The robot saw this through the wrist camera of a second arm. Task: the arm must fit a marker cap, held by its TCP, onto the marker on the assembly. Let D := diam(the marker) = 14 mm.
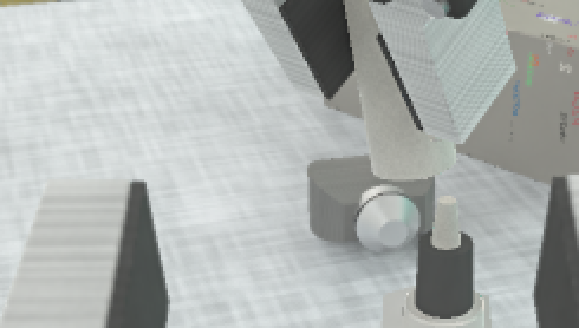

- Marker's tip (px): (447, 200)
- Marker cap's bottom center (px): (414, 165)
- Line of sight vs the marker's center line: 63 deg
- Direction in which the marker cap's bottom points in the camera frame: [0.13, 0.91, 0.38]
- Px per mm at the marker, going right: 4.4
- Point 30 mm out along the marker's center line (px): (451, 75)
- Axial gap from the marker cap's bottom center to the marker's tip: 10.5 mm
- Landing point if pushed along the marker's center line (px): (414, 208)

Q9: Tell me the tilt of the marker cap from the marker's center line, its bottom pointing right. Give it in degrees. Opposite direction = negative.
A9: 9

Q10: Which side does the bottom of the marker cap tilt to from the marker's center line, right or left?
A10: Right

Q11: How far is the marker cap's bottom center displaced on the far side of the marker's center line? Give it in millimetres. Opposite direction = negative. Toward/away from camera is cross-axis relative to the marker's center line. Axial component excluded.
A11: -4.3

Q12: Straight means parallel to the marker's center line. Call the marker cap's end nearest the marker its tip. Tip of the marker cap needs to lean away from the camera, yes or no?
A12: Yes

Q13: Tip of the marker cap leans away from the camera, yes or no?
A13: No
